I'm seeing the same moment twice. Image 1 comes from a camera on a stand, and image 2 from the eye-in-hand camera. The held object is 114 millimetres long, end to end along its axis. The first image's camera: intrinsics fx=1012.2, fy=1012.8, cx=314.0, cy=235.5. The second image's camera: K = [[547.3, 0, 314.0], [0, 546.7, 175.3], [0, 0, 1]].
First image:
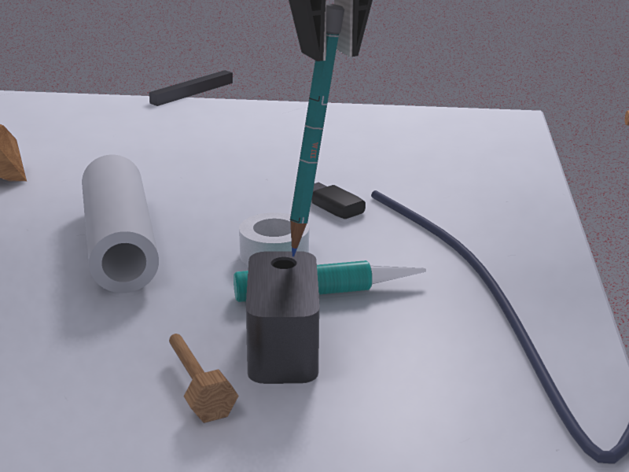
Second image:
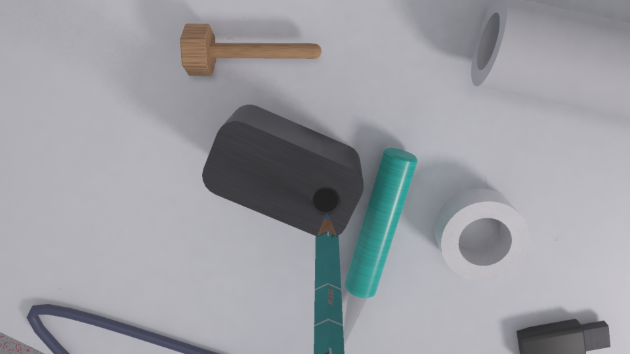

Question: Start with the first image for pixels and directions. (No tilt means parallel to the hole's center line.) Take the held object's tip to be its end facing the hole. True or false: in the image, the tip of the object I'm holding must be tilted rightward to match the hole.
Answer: True
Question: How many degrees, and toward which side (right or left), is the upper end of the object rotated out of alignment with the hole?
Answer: 9° to the right
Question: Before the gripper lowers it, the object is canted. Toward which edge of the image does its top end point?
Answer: Right
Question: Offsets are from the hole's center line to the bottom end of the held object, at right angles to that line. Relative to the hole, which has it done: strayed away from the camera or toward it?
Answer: away
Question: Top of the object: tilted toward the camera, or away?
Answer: Away
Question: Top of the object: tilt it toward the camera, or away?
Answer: Toward
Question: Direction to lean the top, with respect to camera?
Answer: Toward the camera.
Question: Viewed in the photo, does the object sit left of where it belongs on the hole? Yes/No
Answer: No
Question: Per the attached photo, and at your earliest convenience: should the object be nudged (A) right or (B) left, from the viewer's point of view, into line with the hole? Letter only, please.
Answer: B
